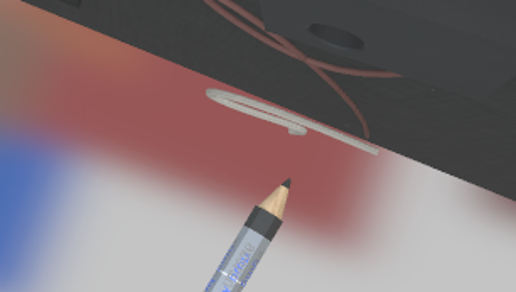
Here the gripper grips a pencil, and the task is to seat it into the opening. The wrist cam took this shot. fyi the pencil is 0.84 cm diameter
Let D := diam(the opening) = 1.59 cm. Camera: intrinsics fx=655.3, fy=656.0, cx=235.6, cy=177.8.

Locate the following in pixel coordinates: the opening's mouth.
(335, 38)
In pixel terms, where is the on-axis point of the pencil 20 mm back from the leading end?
(250, 244)
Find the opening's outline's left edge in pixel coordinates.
(307, 28)
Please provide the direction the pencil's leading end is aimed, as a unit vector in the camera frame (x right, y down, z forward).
[0.52, -0.85, 0.10]
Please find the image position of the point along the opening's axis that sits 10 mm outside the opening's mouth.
(323, 73)
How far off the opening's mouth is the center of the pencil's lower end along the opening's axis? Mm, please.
39.5 mm
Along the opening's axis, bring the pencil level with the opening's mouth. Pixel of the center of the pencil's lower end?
(341, 39)
